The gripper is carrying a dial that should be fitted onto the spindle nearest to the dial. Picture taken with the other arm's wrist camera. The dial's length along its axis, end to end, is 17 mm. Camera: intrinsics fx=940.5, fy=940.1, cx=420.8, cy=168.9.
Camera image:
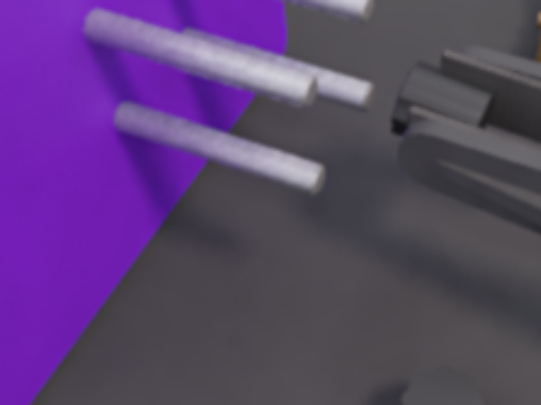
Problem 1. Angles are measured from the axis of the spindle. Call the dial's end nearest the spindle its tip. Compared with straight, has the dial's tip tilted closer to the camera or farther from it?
Closer to the camera.
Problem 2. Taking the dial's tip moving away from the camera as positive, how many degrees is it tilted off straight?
-4°
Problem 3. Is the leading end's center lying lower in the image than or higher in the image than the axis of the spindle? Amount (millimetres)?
higher, 2.4 mm
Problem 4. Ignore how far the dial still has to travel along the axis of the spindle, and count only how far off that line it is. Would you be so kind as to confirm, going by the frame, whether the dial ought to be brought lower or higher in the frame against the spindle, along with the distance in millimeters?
Lower, 2.4 mm
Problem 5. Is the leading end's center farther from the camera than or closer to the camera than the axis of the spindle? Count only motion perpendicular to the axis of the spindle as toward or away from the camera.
closer
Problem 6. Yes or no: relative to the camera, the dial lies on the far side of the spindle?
No
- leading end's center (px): (405, 96)
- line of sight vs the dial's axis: 79°
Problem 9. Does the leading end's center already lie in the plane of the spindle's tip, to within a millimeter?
no
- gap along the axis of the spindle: 7.7 mm
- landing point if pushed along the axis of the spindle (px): (370, 86)
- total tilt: 6°
